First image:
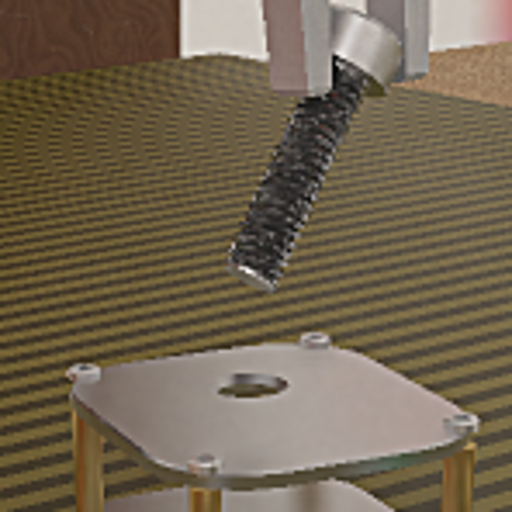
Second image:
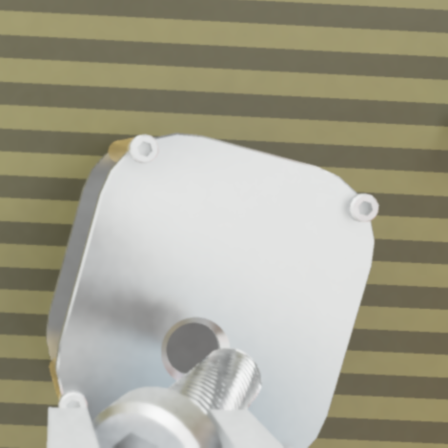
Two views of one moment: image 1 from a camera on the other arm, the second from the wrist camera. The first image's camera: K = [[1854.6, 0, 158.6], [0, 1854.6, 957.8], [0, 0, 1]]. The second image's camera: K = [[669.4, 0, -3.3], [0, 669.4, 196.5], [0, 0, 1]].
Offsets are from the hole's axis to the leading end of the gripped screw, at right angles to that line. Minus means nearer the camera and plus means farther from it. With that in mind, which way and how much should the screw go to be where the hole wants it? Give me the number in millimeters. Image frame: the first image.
+1.2 mm
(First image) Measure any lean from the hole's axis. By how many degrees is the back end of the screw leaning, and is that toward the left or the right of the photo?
25°, toward the right.
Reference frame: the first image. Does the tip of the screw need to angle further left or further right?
Further right
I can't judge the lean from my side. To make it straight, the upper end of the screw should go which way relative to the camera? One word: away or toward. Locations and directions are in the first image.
toward
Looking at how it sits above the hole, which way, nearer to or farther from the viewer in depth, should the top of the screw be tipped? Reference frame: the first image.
Toward the viewer
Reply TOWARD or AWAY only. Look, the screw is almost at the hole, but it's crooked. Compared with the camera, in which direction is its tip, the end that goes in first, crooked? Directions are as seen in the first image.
TOWARD
